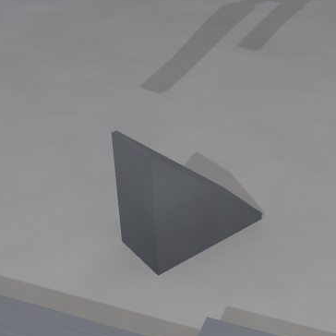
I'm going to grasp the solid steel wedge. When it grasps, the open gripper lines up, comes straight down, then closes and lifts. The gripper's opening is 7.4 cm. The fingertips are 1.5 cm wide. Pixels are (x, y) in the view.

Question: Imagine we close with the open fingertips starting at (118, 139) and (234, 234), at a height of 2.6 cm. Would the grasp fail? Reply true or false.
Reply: false
